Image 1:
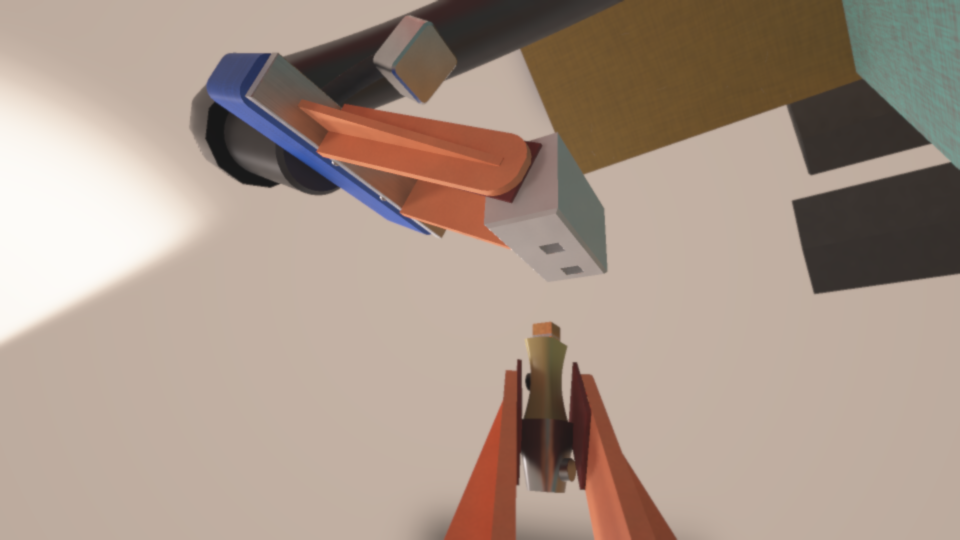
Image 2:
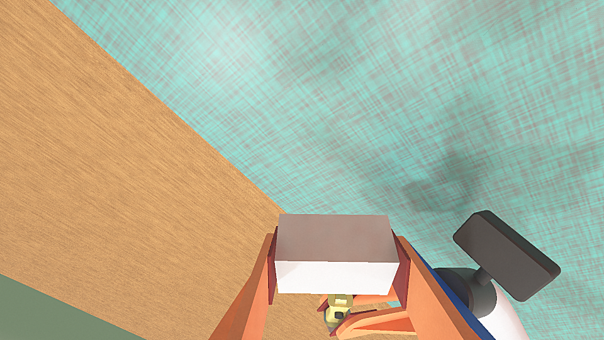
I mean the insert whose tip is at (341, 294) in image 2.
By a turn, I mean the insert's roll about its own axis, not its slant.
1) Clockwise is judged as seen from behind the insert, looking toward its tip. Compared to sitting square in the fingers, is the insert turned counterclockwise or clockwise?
Counterclockwise
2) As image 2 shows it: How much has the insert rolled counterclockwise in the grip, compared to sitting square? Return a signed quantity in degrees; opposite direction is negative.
-31
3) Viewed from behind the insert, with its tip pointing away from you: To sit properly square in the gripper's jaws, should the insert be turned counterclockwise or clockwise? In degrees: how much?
Clockwise, 31°
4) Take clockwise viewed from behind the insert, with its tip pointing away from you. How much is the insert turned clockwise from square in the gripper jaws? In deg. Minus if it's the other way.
-31
